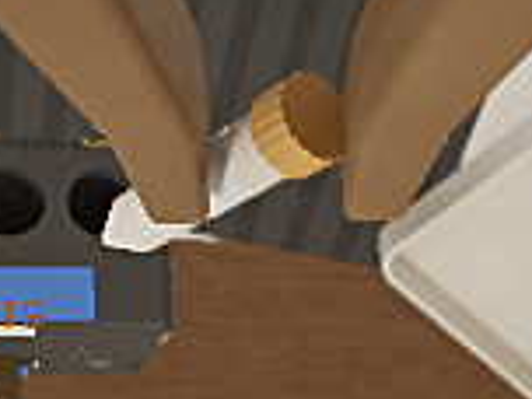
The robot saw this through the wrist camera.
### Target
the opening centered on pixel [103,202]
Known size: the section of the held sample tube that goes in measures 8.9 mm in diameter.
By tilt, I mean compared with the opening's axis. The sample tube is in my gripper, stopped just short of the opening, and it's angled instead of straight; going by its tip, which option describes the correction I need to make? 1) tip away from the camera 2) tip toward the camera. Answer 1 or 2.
1
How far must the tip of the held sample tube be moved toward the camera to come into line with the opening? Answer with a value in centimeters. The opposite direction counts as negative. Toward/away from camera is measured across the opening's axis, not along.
-0.84
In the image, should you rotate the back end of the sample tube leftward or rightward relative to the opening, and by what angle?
Leftward, 22°
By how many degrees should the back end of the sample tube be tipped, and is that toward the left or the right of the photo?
22°, toward the left.
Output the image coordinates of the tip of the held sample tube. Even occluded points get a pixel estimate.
(108, 238)
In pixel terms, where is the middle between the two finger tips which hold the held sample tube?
(275, 167)
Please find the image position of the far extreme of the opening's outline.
(115, 170)
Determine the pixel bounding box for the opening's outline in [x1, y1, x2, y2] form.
[67, 168, 138, 236]
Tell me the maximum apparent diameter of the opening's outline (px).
72
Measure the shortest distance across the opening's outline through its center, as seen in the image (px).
68
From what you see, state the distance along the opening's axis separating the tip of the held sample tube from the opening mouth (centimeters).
1.09
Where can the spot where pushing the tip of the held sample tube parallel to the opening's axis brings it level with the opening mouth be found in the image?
(102, 255)
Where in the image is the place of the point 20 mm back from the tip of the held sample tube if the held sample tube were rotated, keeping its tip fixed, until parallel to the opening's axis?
(124, 200)
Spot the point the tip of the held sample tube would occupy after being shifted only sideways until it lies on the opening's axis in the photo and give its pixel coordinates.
(110, 181)
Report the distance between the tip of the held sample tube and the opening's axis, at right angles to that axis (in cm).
0.88
